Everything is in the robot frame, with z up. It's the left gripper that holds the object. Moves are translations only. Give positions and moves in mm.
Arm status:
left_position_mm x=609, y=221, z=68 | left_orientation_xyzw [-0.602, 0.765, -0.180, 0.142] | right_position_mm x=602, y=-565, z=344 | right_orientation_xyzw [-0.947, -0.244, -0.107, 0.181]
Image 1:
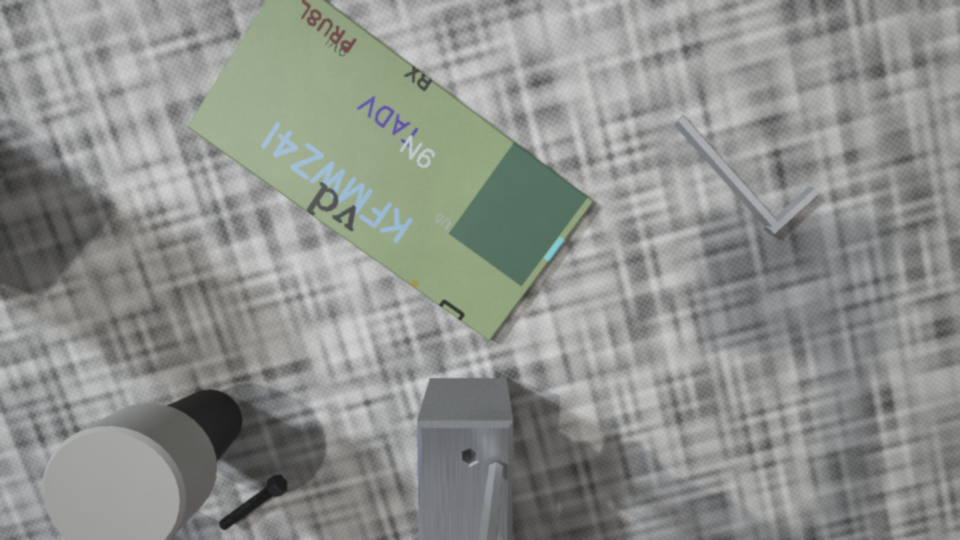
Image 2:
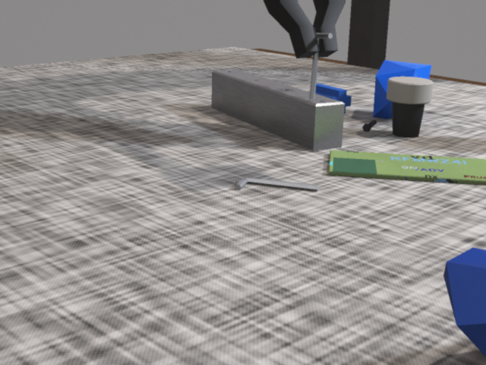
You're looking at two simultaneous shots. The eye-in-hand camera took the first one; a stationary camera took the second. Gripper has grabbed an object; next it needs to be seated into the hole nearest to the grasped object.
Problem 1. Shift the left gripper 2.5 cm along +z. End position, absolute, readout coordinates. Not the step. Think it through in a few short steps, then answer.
Now at x=609, y=221, z=68
Move by x=0, y=0, z=25
x: 609 + 0 = 609
y: 221 + 0 = 221
z: 68 + 25 = 93
Final answer: x=609, y=221, z=93
